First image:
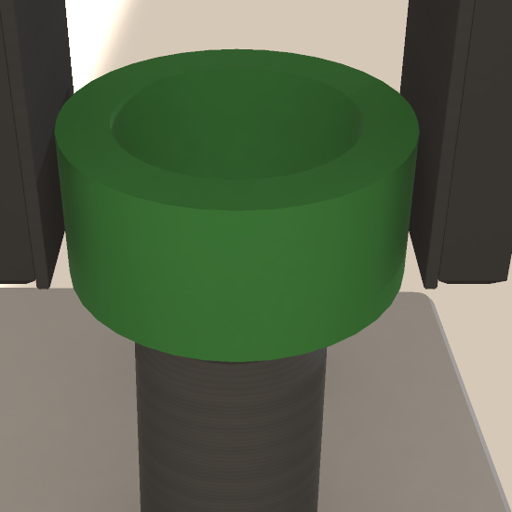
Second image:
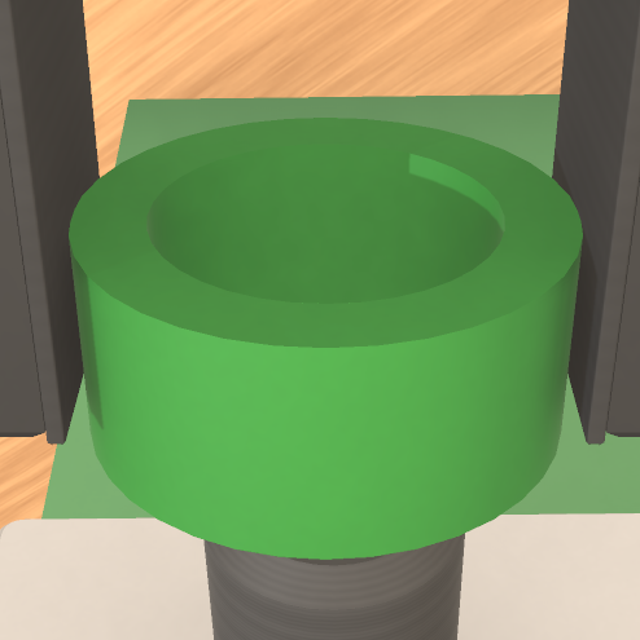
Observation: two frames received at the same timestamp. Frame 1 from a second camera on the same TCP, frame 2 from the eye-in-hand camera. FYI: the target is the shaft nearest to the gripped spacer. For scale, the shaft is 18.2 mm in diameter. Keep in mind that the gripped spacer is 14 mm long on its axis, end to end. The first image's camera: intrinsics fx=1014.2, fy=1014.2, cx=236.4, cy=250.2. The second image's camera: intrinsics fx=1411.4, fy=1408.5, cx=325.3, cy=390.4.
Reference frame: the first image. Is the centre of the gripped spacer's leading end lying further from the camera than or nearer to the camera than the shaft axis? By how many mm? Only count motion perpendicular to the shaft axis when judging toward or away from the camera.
0.0 mm
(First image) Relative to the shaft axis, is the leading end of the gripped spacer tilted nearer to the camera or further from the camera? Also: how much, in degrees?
further, 8°
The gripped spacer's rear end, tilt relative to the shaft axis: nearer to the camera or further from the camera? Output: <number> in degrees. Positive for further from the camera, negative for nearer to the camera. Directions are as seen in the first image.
-8
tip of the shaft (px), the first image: (231, 324)
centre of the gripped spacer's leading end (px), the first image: (236, 258)
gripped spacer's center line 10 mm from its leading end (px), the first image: (236, 161)
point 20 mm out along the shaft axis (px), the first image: (233, 119)
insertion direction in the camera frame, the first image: [-0.01, 0.90, 0.43]
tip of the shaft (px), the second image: (333, 487)
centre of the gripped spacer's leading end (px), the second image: (325, 412)
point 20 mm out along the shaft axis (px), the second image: (330, 245)
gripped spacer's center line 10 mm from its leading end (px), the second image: (325, 275)
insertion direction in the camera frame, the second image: [0.01, 0.75, 0.66]
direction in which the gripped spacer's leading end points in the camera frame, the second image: [0.00, 0.84, 0.55]
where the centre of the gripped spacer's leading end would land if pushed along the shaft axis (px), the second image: (327, 487)
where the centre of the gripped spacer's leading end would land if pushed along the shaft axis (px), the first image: (235, 324)
